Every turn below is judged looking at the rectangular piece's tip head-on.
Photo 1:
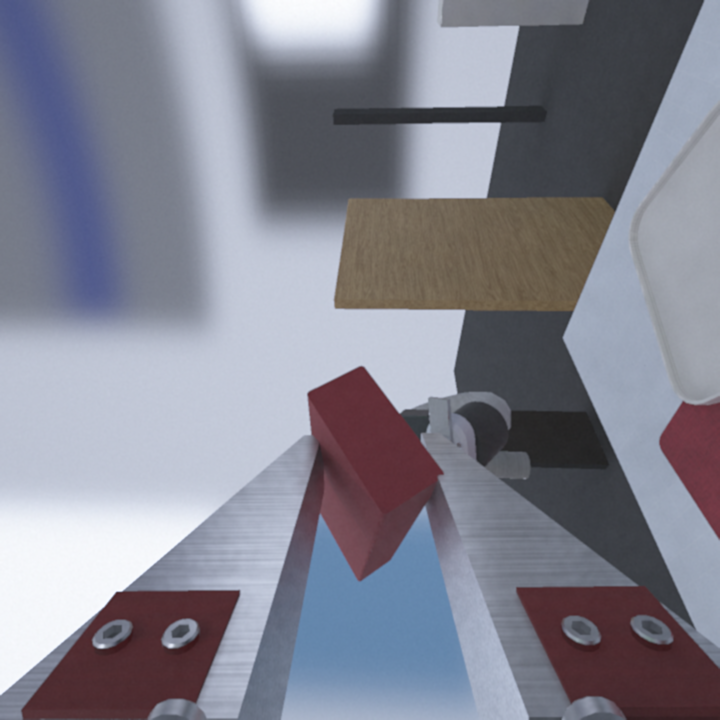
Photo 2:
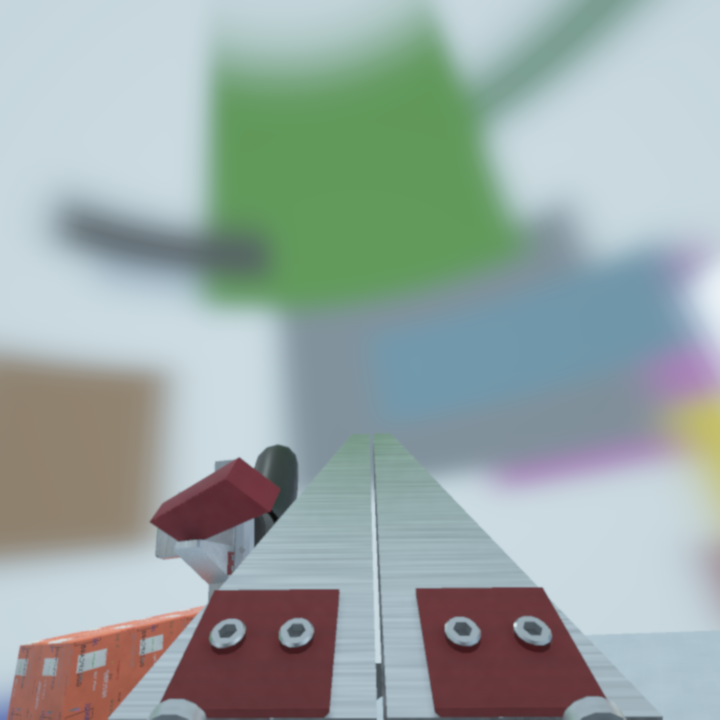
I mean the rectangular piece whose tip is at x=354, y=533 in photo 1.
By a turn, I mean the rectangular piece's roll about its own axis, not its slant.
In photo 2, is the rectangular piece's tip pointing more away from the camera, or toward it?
Toward

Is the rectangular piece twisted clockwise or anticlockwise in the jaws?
Clockwise
